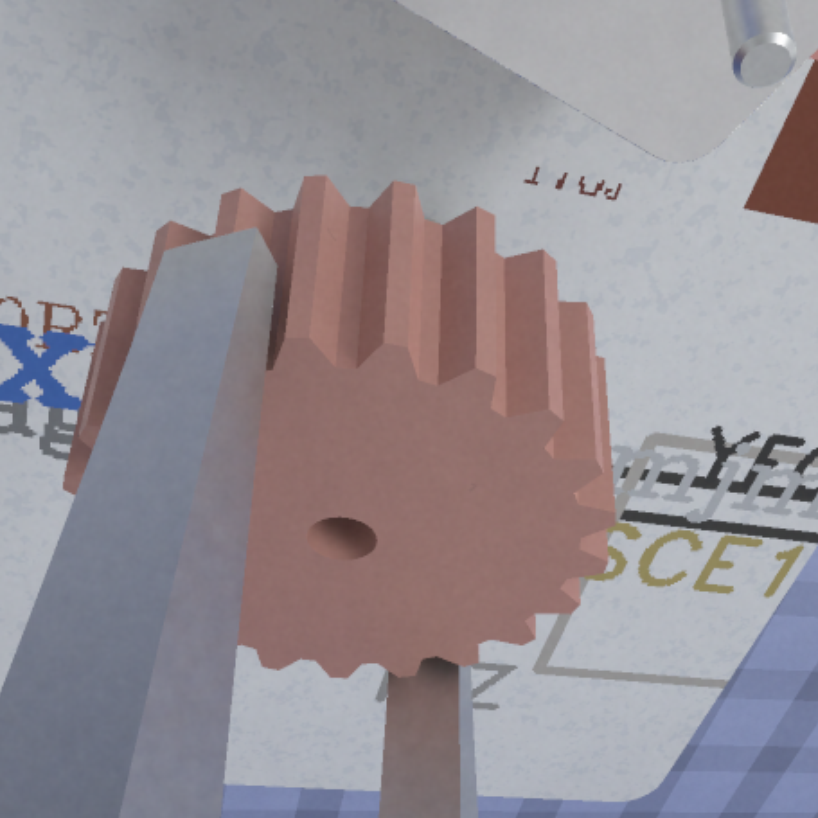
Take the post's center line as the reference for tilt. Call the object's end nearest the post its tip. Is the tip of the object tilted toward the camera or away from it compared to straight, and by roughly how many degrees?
Away from the camera, 3°

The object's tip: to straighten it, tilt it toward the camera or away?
Toward, by 3°.

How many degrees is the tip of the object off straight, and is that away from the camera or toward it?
3°, away from the camera

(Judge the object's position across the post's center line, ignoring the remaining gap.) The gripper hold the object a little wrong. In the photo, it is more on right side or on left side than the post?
Left side

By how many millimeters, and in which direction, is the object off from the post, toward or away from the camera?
13.0 mm away from the camera

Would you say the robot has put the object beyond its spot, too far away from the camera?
Yes

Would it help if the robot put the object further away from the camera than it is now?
No
